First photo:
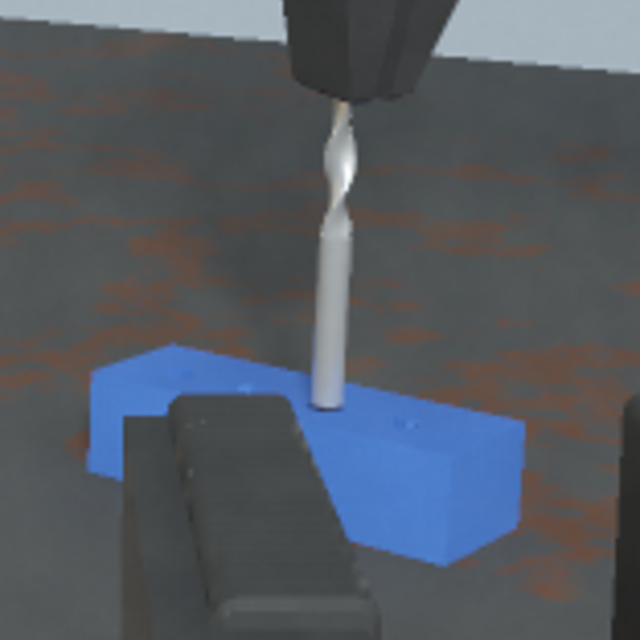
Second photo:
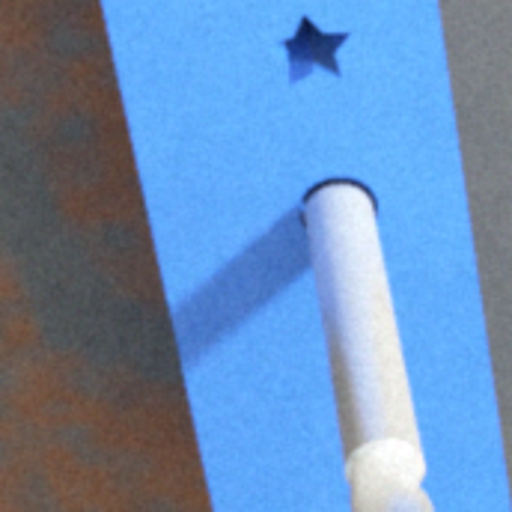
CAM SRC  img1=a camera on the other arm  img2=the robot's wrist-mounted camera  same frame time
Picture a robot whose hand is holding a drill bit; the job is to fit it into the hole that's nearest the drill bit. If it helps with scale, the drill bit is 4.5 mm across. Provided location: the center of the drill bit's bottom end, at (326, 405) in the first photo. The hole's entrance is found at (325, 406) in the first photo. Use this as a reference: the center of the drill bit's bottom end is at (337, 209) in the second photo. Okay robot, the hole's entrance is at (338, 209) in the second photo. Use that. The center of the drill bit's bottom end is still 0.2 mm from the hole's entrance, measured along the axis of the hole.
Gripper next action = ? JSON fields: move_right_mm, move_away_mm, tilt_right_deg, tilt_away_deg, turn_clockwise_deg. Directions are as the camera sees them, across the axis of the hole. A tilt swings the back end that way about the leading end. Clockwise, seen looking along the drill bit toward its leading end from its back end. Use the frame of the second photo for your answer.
{"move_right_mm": 0.0, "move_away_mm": 0.2, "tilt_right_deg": 0, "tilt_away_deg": 0, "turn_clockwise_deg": 0}
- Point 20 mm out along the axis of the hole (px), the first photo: (332, 268)
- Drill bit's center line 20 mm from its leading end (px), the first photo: (333, 268)
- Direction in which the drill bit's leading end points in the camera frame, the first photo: [-0.02, 0.97, 0.23]
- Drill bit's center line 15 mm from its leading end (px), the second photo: (364, 357)
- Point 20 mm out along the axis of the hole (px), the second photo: (375, 414)
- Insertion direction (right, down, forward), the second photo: [0.03, -0.42, 0.90]
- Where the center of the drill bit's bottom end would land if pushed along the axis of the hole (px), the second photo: (337, 207)
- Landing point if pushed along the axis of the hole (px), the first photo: (326, 406)
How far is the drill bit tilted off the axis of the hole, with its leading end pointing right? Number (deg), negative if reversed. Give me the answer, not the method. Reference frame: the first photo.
0
